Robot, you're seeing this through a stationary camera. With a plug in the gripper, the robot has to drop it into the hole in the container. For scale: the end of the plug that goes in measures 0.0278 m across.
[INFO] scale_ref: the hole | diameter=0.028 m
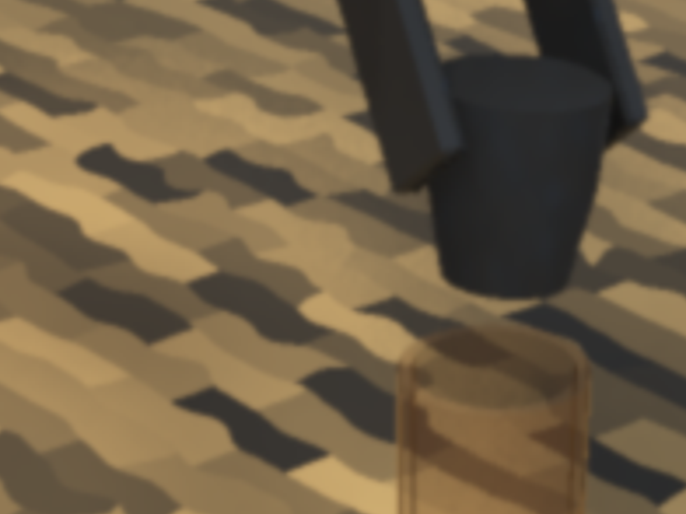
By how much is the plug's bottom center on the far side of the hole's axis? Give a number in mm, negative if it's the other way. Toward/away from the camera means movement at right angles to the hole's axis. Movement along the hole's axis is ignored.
-2.5
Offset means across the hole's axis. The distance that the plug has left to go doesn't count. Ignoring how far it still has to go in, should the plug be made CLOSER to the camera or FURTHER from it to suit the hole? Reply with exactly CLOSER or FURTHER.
FURTHER
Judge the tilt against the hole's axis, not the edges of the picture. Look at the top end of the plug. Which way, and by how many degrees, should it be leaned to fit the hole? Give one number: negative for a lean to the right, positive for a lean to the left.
+3.2°
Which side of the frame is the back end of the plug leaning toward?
Right
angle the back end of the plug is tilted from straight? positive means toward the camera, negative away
-4.0°
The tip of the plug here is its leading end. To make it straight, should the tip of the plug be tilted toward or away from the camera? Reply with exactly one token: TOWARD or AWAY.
AWAY
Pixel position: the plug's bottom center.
(504,275)
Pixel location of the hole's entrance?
(494,368)
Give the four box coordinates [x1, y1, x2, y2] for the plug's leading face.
[439, 251, 568, 300]
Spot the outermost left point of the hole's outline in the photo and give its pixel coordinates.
(411,366)
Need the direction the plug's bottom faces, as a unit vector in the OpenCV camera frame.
[-0.08, 0.89, 0.45]
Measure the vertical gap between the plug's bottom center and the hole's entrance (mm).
18.6 mm
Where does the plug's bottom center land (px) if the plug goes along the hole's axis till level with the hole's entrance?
(502,375)
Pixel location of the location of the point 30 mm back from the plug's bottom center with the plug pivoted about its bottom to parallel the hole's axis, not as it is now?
(507,103)
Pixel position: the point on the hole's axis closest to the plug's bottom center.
(495,268)
